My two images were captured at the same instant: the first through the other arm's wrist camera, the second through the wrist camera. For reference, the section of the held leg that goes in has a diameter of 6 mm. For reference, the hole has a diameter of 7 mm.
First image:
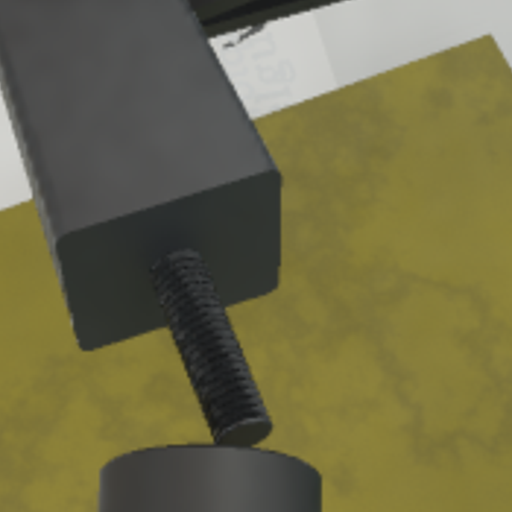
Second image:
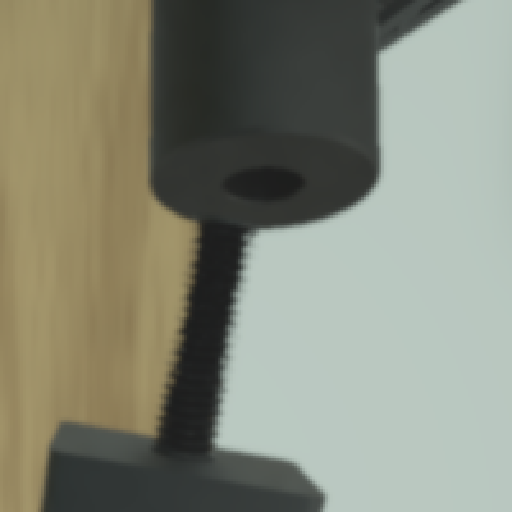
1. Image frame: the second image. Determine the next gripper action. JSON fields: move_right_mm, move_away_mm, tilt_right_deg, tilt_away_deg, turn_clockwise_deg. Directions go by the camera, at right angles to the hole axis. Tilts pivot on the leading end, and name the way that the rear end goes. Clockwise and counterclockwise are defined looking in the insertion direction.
{"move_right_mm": 3.1, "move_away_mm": 3.6, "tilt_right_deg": 11, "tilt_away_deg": -20, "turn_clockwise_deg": 0}
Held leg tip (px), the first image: [245, 437]
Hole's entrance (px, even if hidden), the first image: [210, 473]
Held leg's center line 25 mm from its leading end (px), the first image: [160, 230]
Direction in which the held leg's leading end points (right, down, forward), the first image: [0.33, 0.81, -0.48]
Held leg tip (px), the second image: [226, 219]
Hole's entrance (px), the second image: [263, 185]
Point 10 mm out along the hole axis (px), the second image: [263, 294]
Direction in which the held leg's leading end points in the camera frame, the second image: [0.17, -0.97, -0.20]
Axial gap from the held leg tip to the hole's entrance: 0.0046 m
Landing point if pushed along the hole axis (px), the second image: [227, 168]
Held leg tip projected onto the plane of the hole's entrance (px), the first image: [244, 484]
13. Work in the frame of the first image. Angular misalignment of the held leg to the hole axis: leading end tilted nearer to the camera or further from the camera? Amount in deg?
Nearer, 9°
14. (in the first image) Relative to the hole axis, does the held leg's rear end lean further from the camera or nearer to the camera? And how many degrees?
Further, 9°
